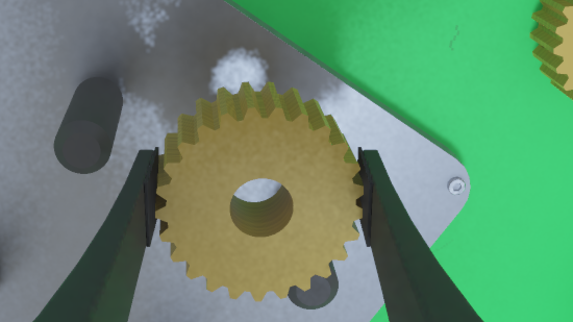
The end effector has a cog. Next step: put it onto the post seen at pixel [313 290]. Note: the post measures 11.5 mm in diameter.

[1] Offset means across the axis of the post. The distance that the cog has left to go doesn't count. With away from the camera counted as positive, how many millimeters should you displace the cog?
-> 30 mm

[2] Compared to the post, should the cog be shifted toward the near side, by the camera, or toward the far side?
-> Toward the far side, 30 mm.

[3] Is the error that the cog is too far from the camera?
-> No

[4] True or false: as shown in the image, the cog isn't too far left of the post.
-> False

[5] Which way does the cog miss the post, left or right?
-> left
